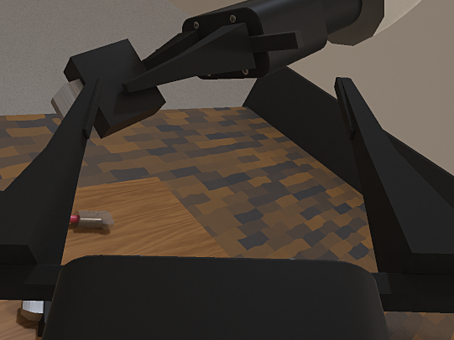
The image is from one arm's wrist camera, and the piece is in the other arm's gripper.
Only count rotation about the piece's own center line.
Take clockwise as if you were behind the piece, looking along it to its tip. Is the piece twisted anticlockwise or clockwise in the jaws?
Clockwise
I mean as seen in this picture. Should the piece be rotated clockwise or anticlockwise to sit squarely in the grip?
Clockwise
